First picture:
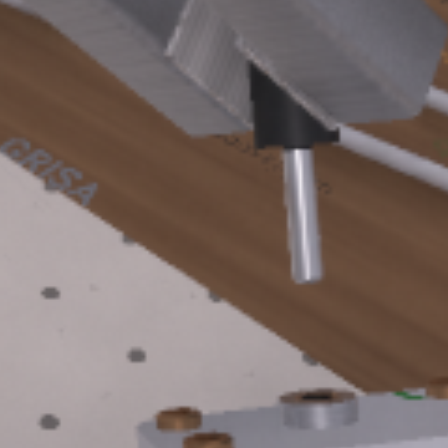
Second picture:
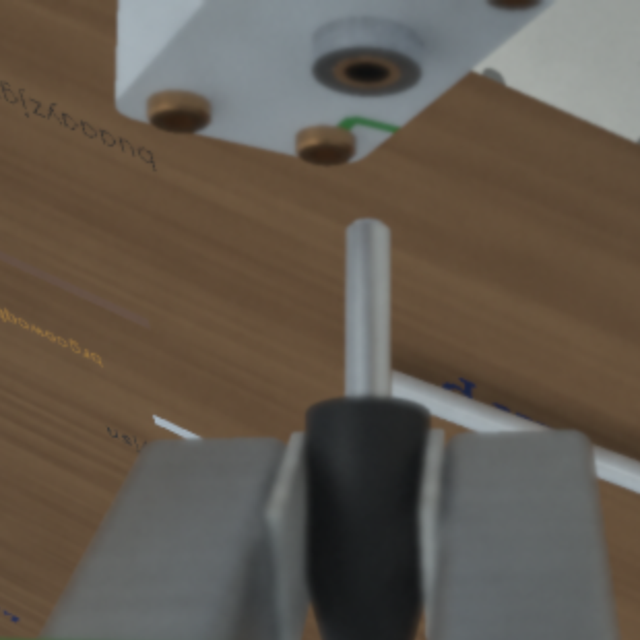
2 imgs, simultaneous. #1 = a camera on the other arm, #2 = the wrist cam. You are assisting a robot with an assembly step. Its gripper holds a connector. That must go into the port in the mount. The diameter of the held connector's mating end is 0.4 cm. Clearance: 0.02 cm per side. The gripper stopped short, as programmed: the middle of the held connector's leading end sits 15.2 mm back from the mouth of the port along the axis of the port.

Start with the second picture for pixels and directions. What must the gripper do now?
It's lined up and straight, so guide it straight in.
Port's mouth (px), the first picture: [317, 397]
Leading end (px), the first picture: [308, 281]
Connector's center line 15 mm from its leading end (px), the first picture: [298, 167]
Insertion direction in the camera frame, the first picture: [0.09, 1.00, 0.03]
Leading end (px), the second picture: [368, 225]
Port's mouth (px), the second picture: [367, 72]
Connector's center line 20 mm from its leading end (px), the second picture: [368, 435]
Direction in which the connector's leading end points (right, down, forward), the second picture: [-0.04, -0.97, 0.25]
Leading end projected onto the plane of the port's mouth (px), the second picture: [367, 72]
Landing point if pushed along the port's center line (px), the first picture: [317, 396]
